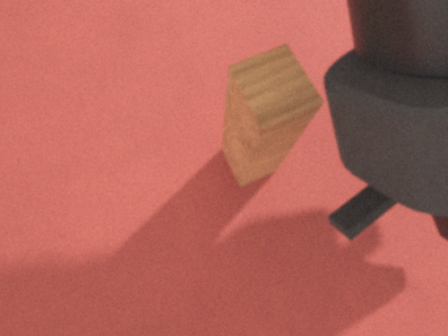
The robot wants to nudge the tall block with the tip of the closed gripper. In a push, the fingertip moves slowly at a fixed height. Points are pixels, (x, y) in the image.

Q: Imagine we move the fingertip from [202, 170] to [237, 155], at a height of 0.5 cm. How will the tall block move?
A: It slides, and turns clockwise by about 25° (seen from above).
